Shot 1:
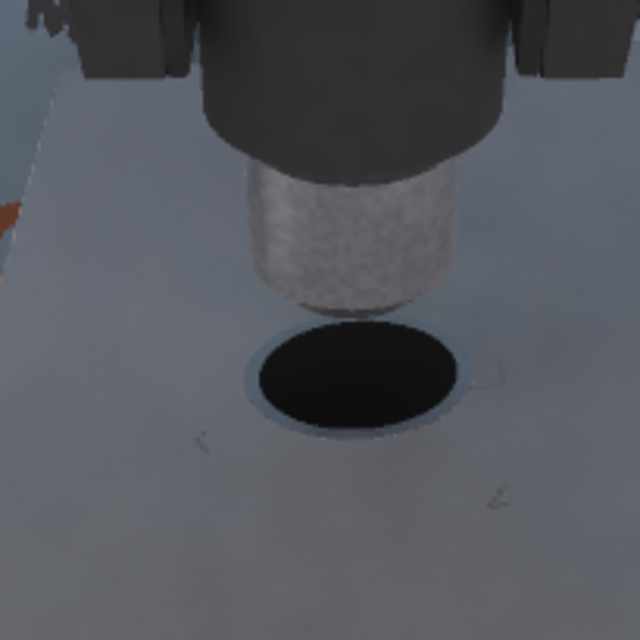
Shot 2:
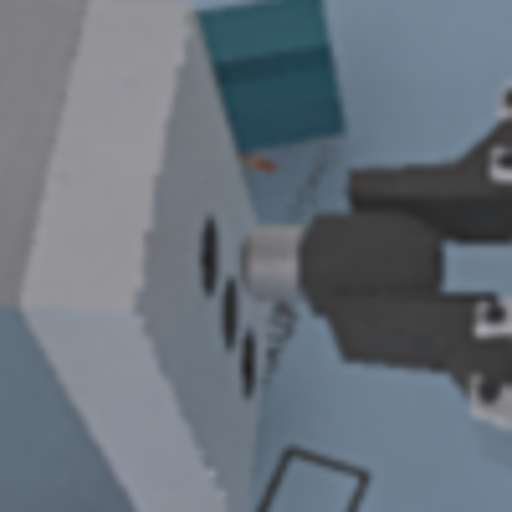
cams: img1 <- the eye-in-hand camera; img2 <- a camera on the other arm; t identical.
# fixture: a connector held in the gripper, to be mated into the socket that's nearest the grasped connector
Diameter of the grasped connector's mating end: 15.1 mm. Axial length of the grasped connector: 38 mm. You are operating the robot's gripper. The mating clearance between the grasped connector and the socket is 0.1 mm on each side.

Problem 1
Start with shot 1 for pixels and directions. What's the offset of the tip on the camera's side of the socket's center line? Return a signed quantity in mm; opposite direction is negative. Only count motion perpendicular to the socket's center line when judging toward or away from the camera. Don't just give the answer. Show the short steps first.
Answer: Shot 1: tip at [351, 278], socket at [358, 373]
Shot 2: tip at [247, 262], socket at [209, 257]
Let g be the gap along the axis, d the offset away from shot 1's camera, and s the offset to the right in shot 1
s ≈ -0.1 mm
In shot 1 it looks 7.0 mm out along the axis: 0.85 g + 0.53 d = 7.0
In shot 2 it looks 0.7 mm across the axis (down is positive): 0.5 d + 0.87 s = 0.7
Solving: g = 7.3 mm, d = 1.6 mm
=> -1.6
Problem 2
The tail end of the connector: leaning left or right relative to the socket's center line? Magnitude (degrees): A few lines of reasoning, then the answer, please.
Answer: Tip at [351, 278]
20 mm back along its center line: [353, 10]
If it were straight, that would be at [339, 3]
The difference has a component of 13.6 px right
At about 15.2 px/mm, that's 13.6 / 15.2 = 0.9 mm
Its tail end leans asin(0.9 / 20) = 3° that way, so its tip points left
=> Right, 3°
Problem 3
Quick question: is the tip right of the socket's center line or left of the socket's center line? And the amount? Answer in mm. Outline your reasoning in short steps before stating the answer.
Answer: Tip at [351, 278], socket at [358, 373]
Gap along the axis ≈ 7.1 mm
Pushed straight in, it lands at [355, 361]
Its miss has a component of 1.8 px left
Scale that way ≈ 12.95 px/mm
Offset = 1.8 / 12.95 = 0.1 mm
=> Left, 0.1 mm
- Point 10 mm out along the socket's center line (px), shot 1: [352, 254]
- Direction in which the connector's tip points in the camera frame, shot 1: [0.01, 0.66, 0.75]
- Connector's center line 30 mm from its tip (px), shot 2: [399, 266]
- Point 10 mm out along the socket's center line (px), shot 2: [260, 259]
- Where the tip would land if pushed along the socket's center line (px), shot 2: [211, 261]
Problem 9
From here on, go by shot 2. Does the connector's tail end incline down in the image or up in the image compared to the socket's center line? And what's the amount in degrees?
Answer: Down, 1°
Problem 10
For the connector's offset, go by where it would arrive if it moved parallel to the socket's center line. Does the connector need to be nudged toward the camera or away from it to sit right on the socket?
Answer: Toward it
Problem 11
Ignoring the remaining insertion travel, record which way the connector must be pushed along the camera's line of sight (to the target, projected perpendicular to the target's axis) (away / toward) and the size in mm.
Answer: Toward, 1.6 mm
